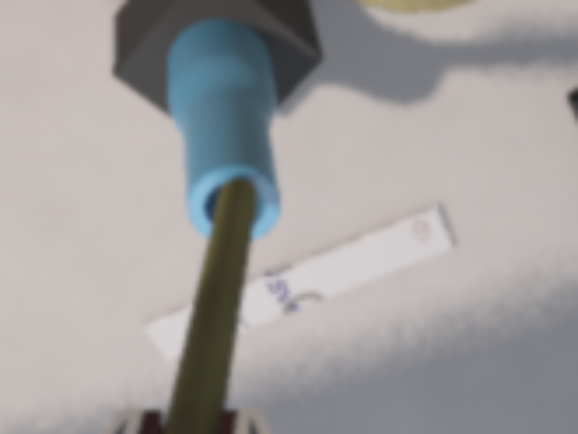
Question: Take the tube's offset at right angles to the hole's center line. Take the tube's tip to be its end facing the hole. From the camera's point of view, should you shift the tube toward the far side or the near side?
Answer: The far side
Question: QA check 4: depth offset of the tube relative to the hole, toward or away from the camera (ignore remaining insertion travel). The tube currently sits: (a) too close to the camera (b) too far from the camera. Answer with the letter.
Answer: a
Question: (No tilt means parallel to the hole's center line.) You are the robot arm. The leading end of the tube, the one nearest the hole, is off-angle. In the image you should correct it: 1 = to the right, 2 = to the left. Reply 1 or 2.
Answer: 2
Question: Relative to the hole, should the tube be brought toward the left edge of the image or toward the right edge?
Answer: It should be brought toward the left edge.
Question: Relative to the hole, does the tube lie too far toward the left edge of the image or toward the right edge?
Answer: It lies too far toward the right edge.
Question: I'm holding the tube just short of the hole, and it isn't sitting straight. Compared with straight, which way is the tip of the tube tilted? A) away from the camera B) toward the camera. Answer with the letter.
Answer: A
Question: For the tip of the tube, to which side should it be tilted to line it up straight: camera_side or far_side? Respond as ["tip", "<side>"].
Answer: ["tip", "camera_side"]
